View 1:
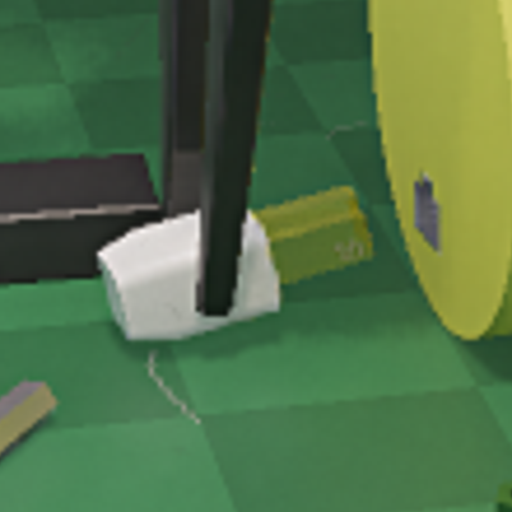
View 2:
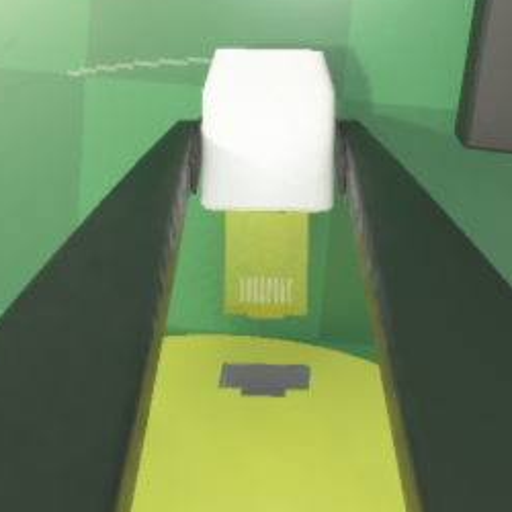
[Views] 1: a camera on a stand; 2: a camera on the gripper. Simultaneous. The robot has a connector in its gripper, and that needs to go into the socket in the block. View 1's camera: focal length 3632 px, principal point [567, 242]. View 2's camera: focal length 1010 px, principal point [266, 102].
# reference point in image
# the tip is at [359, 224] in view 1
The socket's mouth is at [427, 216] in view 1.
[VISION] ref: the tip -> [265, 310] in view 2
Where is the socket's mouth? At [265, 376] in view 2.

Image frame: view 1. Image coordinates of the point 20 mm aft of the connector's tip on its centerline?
[228, 263]

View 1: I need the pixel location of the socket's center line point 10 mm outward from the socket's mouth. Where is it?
[361, 224]

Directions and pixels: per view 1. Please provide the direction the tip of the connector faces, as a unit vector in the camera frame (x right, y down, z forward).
[0.93, -0.28, 0.23]

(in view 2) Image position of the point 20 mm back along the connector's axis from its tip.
[267, 170]

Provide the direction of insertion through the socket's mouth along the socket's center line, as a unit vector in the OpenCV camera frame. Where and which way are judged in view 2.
[-0.01, 0.98, 0.19]

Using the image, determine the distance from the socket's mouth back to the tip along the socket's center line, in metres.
0.0102

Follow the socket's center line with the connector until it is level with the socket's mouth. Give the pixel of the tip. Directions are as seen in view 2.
[265, 376]

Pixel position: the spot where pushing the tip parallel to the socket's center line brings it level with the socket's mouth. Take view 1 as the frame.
[427, 216]

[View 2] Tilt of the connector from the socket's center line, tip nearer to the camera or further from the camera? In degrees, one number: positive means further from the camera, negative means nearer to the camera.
-10

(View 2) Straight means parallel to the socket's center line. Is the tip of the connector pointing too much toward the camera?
Yes

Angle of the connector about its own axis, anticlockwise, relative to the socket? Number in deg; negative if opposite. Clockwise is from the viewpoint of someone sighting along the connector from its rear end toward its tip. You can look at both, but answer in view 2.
3

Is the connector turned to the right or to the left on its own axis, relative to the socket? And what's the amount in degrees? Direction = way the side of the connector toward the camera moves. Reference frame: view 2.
3° right

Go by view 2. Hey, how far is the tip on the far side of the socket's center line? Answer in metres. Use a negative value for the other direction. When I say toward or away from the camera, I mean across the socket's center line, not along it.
0.0000

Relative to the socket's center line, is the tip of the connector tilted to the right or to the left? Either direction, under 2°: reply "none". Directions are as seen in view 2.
none

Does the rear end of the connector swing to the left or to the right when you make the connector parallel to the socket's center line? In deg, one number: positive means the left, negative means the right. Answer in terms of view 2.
1

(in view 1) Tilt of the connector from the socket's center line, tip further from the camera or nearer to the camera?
Nearer

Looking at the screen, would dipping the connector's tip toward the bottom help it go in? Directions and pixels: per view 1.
Yes

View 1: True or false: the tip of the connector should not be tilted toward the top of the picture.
True
